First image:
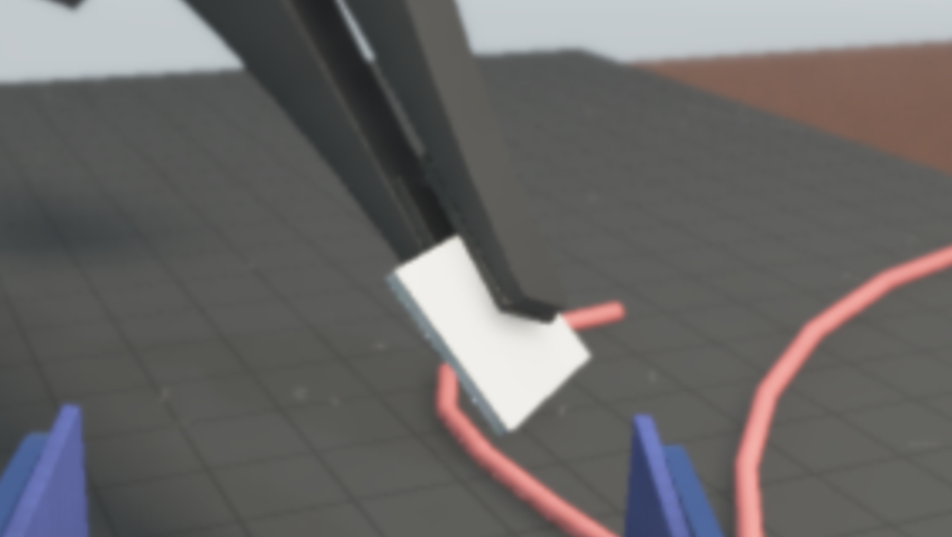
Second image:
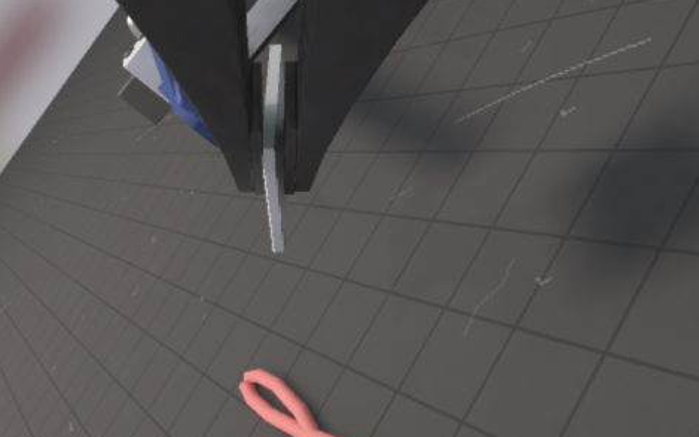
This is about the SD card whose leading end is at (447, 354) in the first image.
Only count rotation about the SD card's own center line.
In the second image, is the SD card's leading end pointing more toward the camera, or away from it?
Away

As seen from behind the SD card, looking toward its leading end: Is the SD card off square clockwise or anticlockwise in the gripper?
Anticlockwise

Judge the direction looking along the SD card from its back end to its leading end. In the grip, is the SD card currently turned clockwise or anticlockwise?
Anticlockwise

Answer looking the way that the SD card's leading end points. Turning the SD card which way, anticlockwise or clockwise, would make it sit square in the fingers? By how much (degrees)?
5° clockwise
